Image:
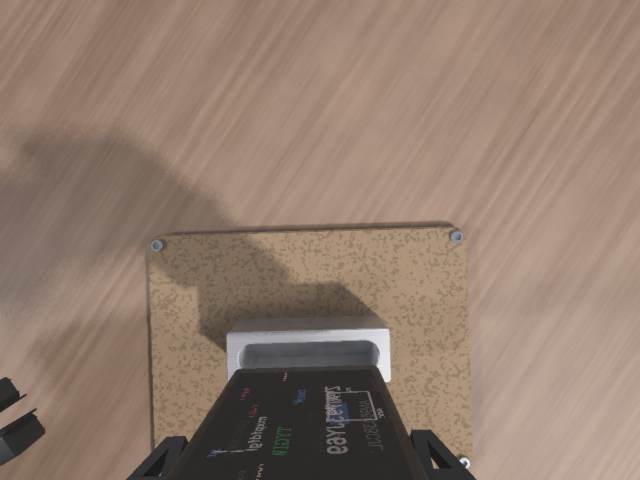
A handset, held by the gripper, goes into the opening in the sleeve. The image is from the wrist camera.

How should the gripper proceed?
It's lined up and straight, so push it straight in.
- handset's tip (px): (306, 376)
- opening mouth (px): (308, 357)
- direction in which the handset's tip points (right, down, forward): [0.00, 0.00, 1.00]
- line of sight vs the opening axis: 17.0°
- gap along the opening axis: 2.37 cm
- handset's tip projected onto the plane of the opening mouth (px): (308, 357)
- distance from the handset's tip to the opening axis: 0.00 cm
